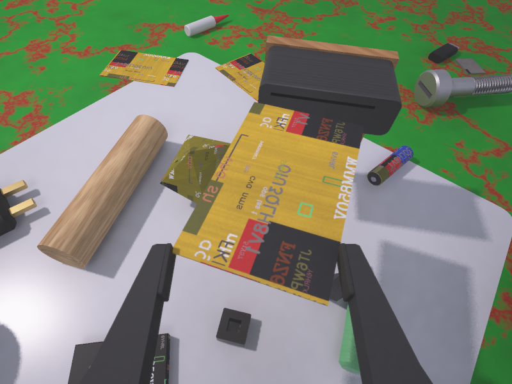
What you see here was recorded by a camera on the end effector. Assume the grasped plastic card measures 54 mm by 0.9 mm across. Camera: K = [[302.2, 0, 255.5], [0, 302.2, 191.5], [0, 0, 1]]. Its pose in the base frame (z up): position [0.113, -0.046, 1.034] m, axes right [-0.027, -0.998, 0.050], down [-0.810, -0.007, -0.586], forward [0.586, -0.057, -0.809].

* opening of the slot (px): (322, 100)
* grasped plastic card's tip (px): (307, 114)
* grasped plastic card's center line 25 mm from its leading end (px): (293, 149)
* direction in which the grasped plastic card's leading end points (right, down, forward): [0.33, -0.76, 0.56]
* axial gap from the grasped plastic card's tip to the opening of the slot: 17 mm
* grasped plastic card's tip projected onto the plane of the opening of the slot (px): (308, 92)
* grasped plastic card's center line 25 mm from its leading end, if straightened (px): (304, 151)

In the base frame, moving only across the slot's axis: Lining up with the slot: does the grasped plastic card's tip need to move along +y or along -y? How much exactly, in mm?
8 mm -y

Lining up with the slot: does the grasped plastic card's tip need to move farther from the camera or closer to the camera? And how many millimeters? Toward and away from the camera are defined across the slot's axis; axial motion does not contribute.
5 mm farther

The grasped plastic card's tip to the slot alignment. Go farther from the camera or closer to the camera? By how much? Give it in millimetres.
5 mm farther

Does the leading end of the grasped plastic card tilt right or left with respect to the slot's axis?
right

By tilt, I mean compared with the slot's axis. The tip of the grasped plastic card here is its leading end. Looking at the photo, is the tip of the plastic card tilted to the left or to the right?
To the right.

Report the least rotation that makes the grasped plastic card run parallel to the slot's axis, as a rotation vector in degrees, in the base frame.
[0, 0, 11]

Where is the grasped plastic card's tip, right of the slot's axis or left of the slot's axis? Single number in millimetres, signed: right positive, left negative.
-7

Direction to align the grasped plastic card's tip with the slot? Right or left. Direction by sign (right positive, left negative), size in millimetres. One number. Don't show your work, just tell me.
7

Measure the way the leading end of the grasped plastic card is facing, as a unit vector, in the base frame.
[0.93, -0.35, 0.01]

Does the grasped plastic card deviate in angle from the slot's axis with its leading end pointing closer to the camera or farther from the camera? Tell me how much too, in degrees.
1 deg farther

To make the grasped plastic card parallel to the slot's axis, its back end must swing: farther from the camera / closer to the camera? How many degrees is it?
1 deg farther

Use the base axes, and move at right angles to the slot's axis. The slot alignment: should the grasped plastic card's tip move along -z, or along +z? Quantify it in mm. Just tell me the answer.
4 mm -z

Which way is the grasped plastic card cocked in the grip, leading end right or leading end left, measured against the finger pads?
right

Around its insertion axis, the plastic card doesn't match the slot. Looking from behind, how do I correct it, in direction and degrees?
Clockwise by 3°
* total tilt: 11 deg
